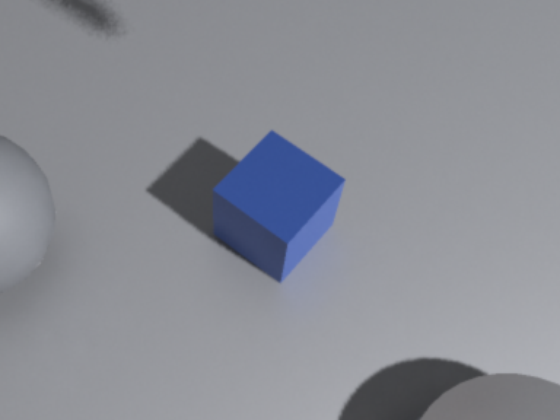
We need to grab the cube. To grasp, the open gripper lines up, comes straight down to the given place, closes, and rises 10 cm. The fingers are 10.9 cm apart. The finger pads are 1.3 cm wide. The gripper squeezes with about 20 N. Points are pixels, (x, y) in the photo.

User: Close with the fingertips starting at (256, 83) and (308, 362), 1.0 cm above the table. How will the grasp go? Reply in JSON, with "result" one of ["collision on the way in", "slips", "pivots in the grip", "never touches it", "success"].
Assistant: {"result": "success"}
